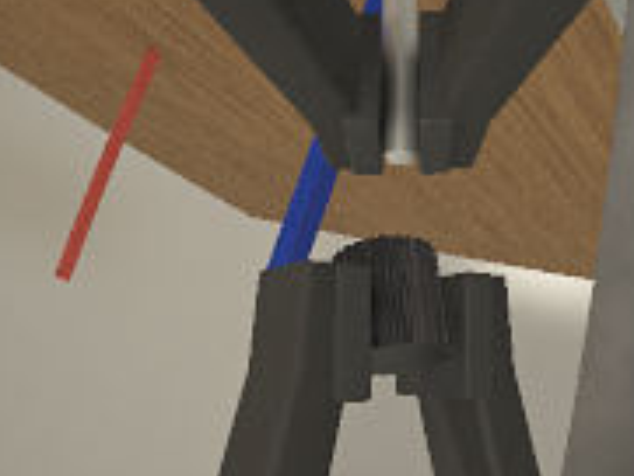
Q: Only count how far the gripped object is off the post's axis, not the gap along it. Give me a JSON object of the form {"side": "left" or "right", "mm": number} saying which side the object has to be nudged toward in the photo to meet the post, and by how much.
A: {"side": "right", "mm": 3.4}
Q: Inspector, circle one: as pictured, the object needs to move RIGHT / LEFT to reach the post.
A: Right
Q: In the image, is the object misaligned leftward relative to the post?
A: Yes
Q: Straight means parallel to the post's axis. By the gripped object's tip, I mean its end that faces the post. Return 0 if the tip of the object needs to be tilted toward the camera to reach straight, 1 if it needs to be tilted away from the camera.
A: 0
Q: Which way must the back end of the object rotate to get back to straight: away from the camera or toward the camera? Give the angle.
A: Away from the camera, 15.3°
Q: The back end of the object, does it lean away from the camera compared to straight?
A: No
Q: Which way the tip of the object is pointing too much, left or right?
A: It points too much to the left.
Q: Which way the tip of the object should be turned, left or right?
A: It should be turned to the right.
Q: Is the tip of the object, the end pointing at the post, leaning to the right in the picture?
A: No
